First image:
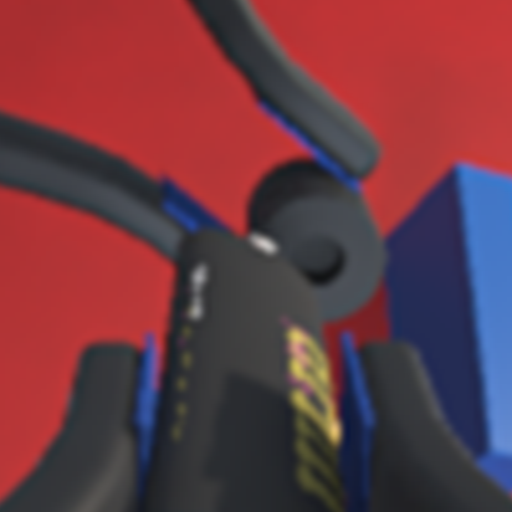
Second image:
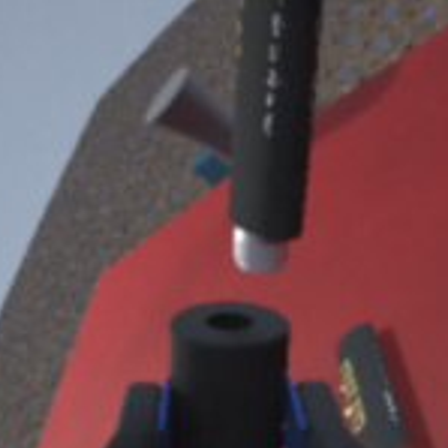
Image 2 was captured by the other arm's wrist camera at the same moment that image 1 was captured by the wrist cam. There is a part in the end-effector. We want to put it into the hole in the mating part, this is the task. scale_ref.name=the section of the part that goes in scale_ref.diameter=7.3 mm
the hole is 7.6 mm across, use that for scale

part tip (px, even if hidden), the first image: (249, 260)
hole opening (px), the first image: (318, 260)
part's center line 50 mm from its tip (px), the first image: (249, 453)
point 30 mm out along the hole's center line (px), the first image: (337, 340)
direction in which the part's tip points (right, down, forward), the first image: [0.03, -0.46, 0.89]
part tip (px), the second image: (259, 266)
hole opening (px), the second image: (229, 321)
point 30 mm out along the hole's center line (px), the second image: (232, 125)
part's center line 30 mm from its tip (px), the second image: (277, 45)
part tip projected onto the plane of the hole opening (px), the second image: (257, 346)
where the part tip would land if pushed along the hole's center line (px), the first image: (246, 233)
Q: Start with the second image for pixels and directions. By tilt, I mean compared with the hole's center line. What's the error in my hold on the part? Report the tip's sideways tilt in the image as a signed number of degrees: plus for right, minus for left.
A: -3.1°
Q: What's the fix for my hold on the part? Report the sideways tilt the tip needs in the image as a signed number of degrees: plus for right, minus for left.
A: 3.1°
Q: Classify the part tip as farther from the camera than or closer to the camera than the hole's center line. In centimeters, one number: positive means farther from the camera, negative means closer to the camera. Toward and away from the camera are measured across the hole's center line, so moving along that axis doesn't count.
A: -0.96
